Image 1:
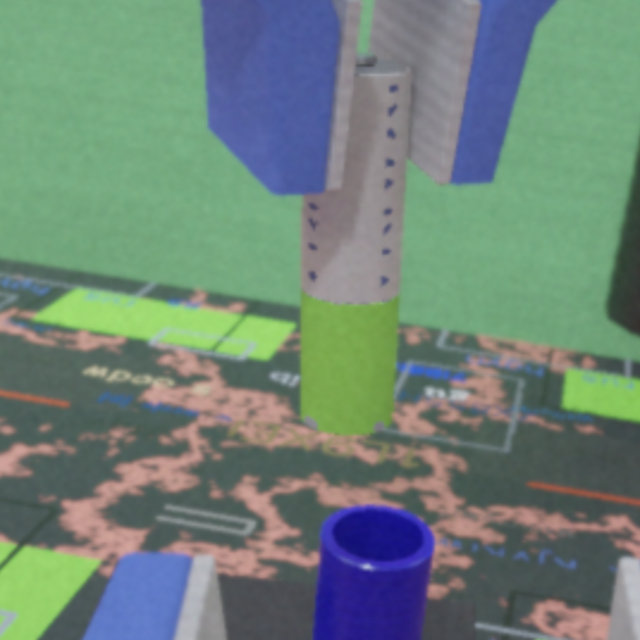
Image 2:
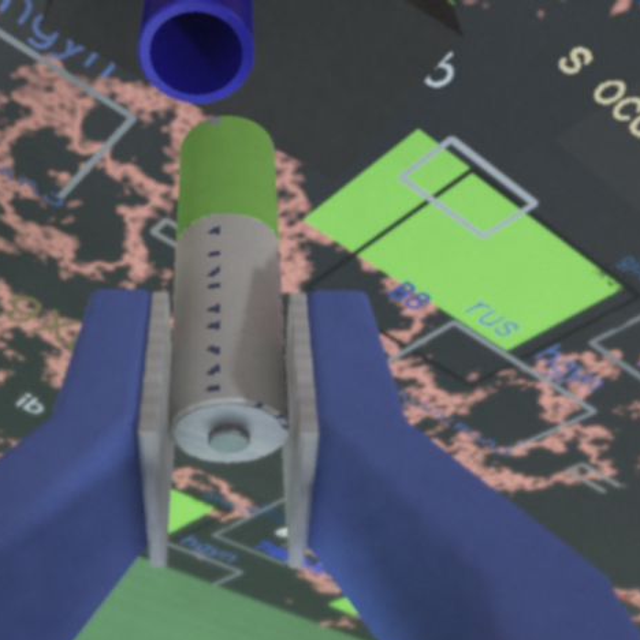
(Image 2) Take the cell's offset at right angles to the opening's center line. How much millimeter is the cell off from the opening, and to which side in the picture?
5.4 mm to the right

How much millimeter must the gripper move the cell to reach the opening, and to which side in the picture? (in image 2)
5.4 mm to the left

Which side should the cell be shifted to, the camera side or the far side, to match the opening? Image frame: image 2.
The camera side, 4.4 mm.

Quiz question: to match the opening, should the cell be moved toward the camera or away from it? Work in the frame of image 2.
Toward it

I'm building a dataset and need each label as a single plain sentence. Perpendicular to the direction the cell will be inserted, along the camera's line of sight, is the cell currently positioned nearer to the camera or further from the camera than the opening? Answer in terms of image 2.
It is positioned further from the camera.

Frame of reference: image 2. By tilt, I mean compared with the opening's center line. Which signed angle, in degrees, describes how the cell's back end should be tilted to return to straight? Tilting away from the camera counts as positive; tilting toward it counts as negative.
-5°
